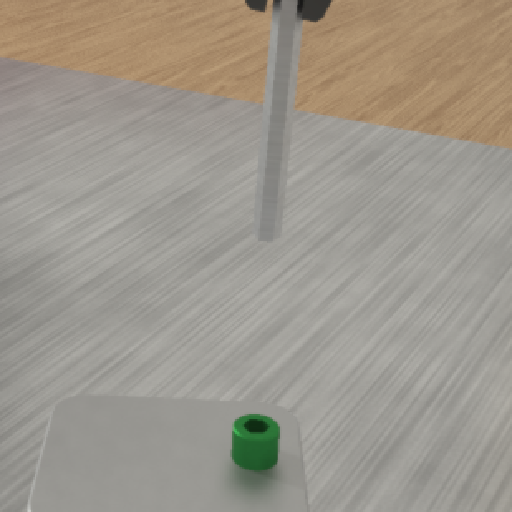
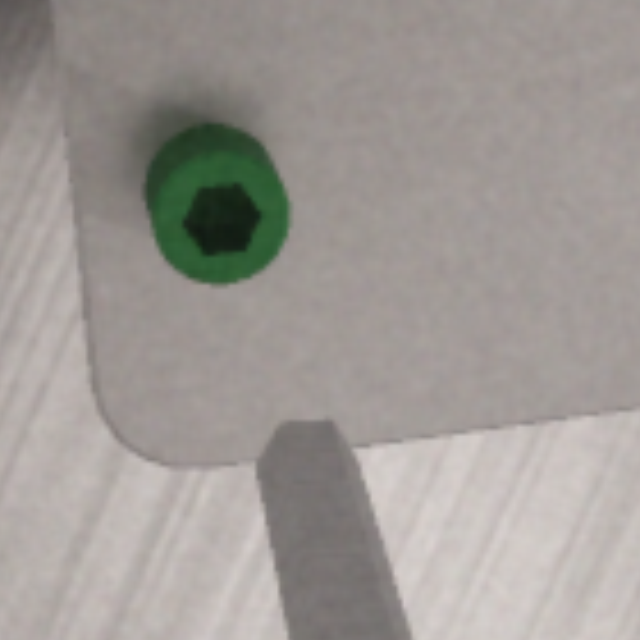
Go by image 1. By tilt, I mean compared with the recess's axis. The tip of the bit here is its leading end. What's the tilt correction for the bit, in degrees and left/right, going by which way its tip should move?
2° right
